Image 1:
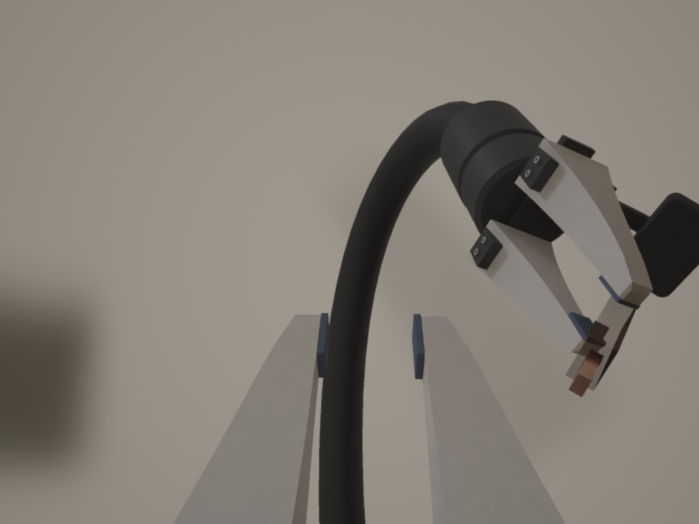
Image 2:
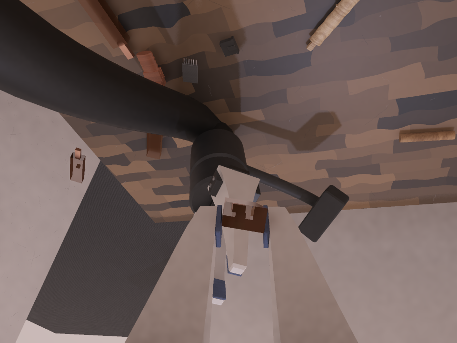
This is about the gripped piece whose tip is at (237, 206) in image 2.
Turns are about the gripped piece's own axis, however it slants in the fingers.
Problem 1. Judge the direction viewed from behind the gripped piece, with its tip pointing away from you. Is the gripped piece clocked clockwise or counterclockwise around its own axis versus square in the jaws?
clockwise
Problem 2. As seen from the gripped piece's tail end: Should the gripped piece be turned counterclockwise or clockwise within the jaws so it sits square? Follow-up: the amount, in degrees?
9.1° counterclockwise
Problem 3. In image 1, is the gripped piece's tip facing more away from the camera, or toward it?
toward
